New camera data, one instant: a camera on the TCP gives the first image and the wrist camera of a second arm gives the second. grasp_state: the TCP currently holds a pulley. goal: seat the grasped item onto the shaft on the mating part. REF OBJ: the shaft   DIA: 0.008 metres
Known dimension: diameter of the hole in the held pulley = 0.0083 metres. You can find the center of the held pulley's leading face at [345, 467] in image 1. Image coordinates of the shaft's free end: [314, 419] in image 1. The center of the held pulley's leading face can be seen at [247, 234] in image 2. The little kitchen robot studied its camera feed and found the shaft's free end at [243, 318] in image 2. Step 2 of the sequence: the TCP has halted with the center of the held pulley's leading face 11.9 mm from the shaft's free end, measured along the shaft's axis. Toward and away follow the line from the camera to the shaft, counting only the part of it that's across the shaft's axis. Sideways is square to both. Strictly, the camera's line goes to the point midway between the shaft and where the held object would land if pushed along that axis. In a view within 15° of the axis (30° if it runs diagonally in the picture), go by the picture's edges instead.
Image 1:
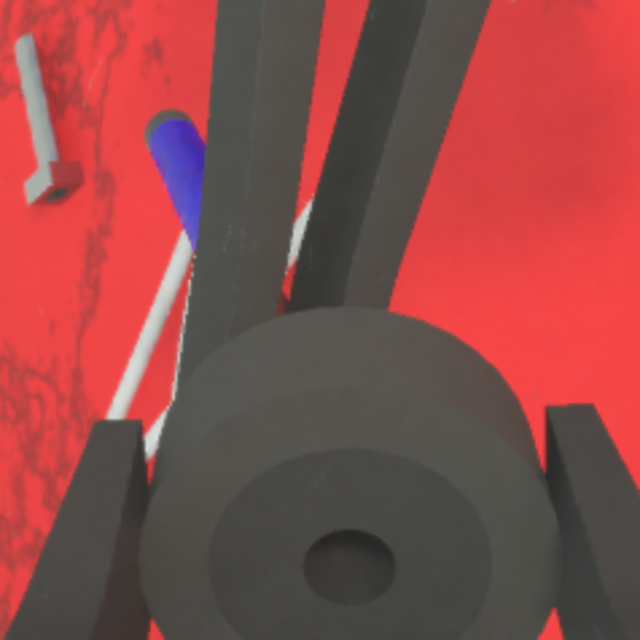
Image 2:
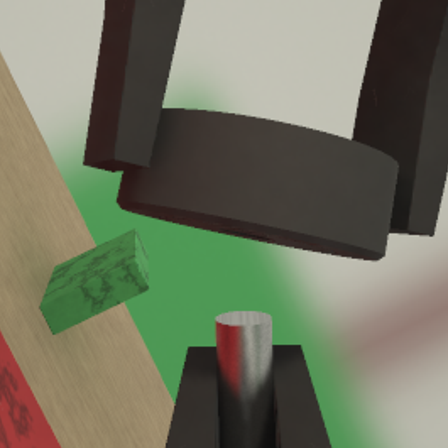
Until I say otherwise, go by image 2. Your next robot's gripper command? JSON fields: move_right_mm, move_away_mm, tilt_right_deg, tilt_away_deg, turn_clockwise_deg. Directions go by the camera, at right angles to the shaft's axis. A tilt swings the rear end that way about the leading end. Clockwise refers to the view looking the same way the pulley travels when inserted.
{"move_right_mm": -0.9, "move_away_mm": 1.8, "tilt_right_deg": -13, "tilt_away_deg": -10, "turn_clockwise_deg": 0}
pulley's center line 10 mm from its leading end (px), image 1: [348, 542]
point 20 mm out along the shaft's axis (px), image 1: [373, 536]
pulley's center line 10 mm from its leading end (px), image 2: [260, 164]
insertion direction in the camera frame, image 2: [0.03, 1.00, -0.03]
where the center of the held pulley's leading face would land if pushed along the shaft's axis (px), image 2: [249, 321]
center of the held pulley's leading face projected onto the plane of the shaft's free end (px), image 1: [312, 403]
